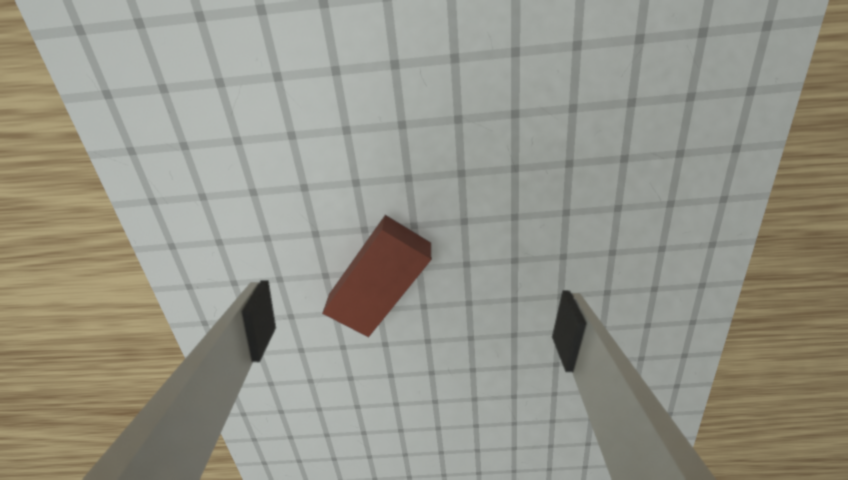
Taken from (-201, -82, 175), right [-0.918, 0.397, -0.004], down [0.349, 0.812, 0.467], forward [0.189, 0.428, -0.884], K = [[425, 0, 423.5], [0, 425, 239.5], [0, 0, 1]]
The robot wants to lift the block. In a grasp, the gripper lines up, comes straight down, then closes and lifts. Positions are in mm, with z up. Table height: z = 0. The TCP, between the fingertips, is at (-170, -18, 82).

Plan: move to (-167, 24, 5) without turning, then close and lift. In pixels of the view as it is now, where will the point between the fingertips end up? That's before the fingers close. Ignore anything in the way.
(448, 279)

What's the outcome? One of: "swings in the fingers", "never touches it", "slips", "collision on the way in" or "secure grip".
collision on the way in

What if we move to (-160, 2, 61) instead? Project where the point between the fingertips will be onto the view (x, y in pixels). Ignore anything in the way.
(413, 324)

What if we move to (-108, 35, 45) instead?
(336, 394)

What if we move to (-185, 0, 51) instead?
(478, 279)

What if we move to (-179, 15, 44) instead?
(474, 305)

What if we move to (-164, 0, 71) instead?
(420, 337)

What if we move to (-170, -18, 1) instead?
(419, 196)

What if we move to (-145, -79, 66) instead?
(227, 125)

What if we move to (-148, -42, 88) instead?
(293, 282)
